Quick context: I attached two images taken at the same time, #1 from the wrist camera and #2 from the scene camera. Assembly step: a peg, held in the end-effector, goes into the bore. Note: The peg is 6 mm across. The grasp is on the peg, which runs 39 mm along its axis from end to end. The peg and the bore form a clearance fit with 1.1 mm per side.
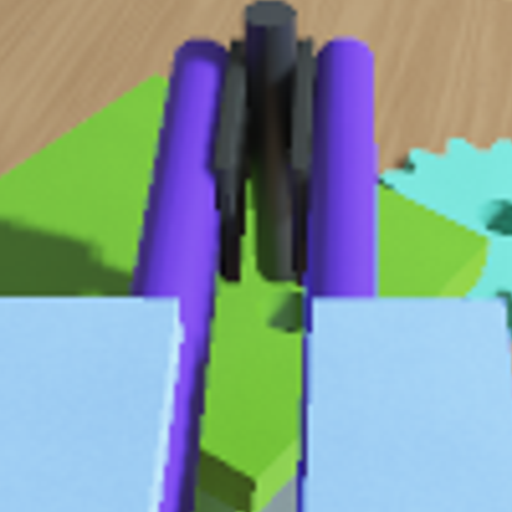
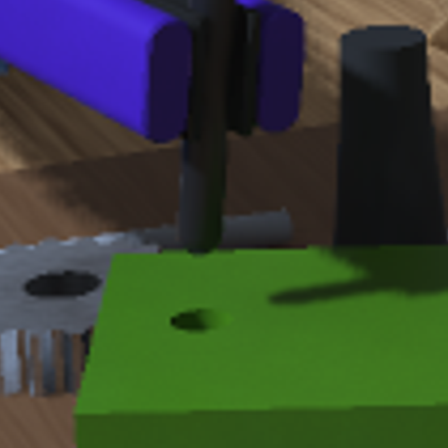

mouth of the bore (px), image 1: (288, 310)
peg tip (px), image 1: (279, 279)
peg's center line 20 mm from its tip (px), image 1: (274, 150)
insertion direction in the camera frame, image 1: [-0.12, 0.81, 0.57]
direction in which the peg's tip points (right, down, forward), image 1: [0.00, 0.83, 0.56]
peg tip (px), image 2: (198, 254)
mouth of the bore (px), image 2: (200, 320)
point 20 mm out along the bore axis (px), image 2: (192, 176)
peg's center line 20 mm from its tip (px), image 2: (207, 107)
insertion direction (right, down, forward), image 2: [0.05, 0.94, 0.35]
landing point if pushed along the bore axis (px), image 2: (201, 311)
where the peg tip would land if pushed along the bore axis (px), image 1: (274, 324)
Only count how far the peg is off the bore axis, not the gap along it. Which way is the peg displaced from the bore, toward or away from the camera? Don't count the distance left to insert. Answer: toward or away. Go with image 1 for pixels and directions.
toward
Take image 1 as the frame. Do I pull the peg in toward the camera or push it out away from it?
Push it out away from the camera, 3.0 mm.
